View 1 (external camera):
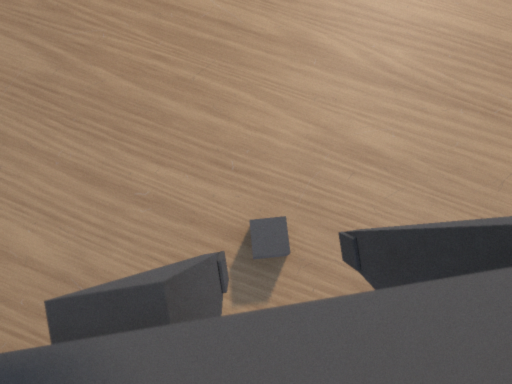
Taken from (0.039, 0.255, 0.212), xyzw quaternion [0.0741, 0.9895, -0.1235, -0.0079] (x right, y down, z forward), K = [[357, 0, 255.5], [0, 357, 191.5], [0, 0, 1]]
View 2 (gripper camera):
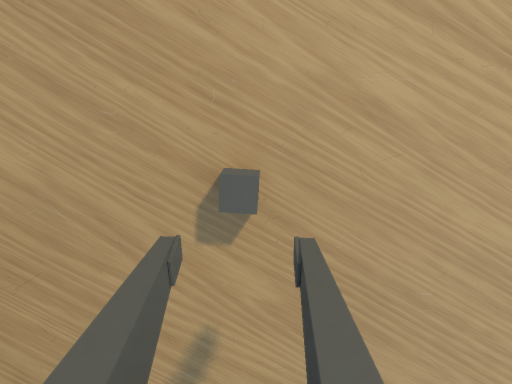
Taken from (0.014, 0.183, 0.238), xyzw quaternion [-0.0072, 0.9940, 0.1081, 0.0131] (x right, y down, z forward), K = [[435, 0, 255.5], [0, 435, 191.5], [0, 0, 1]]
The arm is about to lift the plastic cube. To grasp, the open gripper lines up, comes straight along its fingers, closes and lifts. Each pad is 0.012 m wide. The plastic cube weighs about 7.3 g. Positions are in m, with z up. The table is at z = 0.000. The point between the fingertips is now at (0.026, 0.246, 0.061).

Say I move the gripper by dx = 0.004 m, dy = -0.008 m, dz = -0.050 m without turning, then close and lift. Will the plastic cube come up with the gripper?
Yes.

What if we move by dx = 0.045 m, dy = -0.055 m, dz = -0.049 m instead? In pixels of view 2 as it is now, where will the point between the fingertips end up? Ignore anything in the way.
(157, 111)

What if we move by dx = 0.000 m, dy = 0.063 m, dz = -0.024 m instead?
(240, 348)

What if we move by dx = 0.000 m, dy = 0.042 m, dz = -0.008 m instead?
(238, 326)

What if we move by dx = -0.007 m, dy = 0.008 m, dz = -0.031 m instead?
(256, 241)
